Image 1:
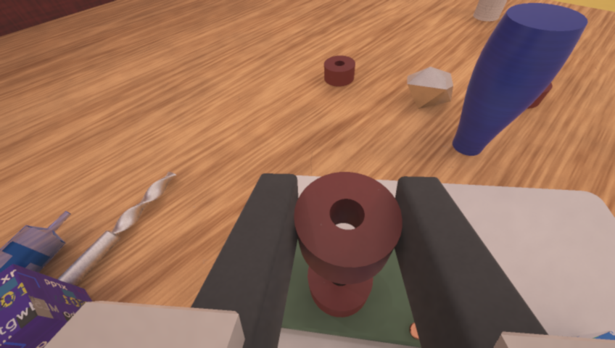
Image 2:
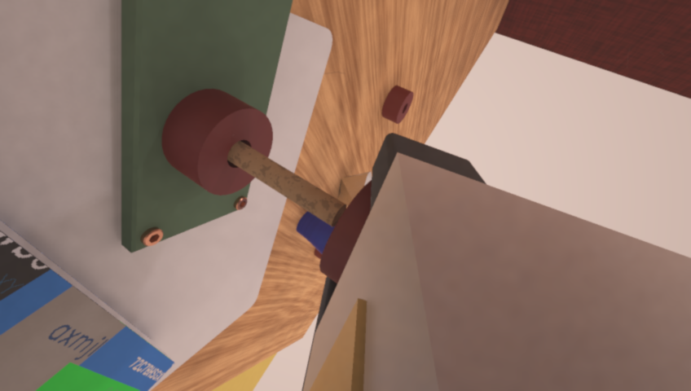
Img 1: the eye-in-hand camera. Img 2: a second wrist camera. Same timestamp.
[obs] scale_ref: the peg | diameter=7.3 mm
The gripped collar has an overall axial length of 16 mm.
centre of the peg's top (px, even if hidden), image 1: [343, 240]
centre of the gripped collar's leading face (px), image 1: [344, 236]
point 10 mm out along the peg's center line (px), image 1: [345, 227]
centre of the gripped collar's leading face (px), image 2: [352, 224]
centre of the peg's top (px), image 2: [339, 215]
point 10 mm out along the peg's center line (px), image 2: [369, 234]
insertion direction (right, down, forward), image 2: [-0.83, -0.49, 0.28]
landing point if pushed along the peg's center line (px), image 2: [338, 216]
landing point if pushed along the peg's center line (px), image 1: [343, 242]
